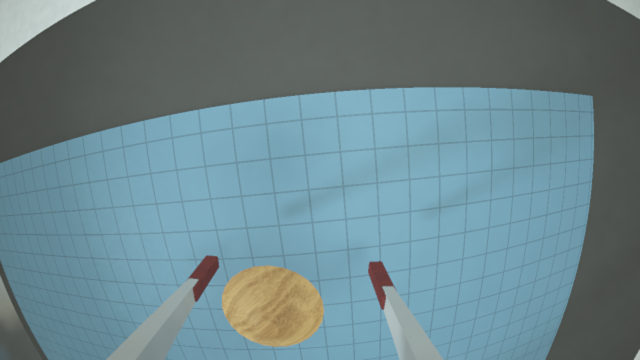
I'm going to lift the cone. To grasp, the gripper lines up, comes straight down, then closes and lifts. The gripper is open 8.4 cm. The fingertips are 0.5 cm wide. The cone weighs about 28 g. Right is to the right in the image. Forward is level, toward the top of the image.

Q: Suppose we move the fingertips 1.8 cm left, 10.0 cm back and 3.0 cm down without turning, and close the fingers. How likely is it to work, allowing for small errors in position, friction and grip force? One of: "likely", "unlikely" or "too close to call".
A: unlikely

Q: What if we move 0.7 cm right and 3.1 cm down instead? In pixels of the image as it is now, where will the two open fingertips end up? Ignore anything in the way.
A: (243, 241) and (370, 244)

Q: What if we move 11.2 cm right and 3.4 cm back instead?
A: (408, 308) and (513, 293)

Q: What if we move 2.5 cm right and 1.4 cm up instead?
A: (256, 276) and (417, 276)

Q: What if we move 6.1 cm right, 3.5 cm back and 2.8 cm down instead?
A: (325, 290) and (439, 285)

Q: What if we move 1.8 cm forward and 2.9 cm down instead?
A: (229, 216) and (360, 220)

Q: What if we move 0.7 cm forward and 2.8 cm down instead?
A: (230, 233) and (361, 237)
